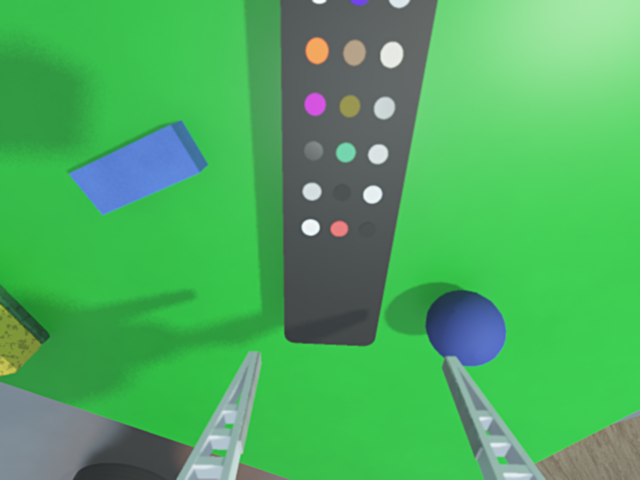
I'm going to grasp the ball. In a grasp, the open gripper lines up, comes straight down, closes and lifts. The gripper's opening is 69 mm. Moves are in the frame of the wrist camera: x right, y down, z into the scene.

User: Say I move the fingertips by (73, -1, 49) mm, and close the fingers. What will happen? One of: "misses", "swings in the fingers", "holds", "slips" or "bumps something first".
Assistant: holds

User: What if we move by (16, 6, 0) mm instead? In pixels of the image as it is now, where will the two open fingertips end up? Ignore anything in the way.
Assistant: (302, 374) and (484, 378)

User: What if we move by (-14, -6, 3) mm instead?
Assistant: (227, 339) and (404, 343)

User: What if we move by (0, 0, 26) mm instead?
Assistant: (271, 337) and (421, 340)

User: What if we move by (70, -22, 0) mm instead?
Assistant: (444, 300) and (627, 304)

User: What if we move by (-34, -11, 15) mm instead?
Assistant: (188, 319) and (350, 323)

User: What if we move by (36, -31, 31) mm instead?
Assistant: (349, 267) and (494, 271)
